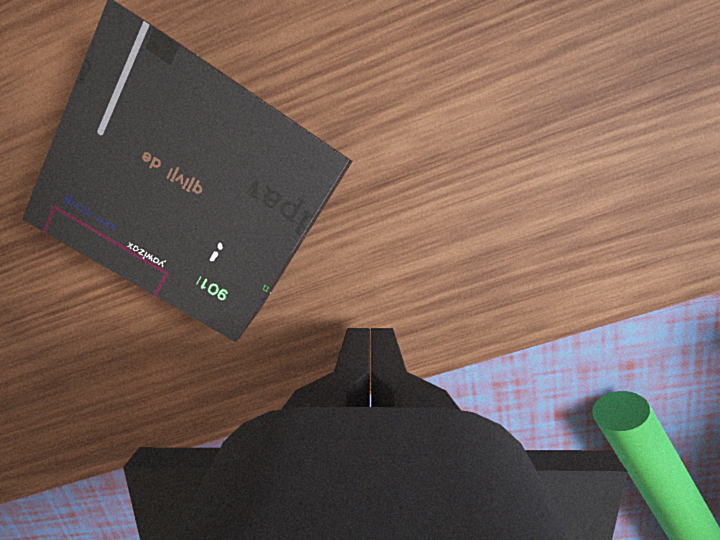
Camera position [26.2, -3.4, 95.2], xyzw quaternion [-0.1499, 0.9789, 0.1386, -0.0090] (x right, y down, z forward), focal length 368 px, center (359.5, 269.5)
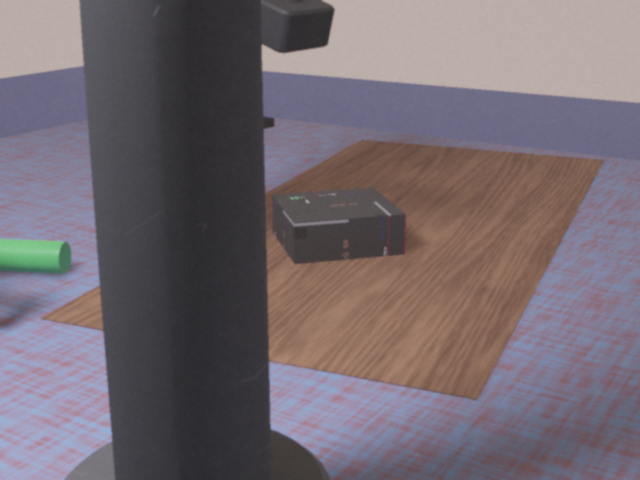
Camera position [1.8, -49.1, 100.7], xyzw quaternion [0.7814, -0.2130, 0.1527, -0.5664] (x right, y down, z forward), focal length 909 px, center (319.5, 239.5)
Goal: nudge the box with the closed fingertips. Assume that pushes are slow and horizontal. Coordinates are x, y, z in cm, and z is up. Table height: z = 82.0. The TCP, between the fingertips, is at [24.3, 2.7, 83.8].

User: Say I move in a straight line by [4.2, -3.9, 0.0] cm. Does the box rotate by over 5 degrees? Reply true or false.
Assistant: true
